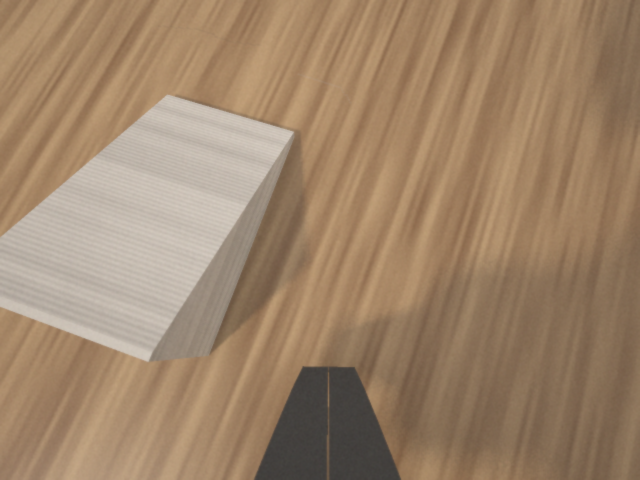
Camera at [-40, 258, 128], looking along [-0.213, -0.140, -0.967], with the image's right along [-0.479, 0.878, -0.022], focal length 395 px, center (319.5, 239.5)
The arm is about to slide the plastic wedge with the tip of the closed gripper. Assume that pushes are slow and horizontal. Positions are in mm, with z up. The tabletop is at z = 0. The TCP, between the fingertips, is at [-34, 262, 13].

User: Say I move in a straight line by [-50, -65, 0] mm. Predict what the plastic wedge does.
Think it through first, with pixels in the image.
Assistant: The push goes from [328, 372] to [224, 130].
In the image, it goes mostly up.
The center of mass is at [155, 236].
The push's line passes right of the center of mass.
Pushing up, right of the center of mass, turns it counterclockwise.
Answer: It slides, and turns counterclockwise by about 20° (seen from above).

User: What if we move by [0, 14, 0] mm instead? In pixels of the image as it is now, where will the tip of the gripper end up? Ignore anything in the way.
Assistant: [376, 398]

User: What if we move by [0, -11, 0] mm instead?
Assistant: [292, 351]
